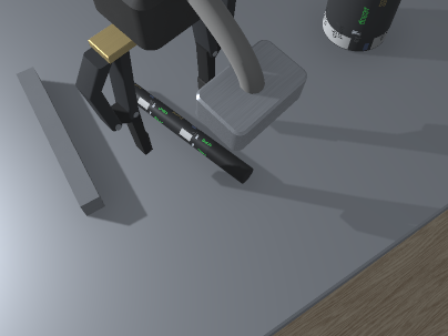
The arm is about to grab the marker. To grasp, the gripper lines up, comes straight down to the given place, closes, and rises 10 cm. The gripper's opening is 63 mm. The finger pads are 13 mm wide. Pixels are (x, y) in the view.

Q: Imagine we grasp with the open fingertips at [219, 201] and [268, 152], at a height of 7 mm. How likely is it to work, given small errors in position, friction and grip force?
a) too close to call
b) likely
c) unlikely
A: b
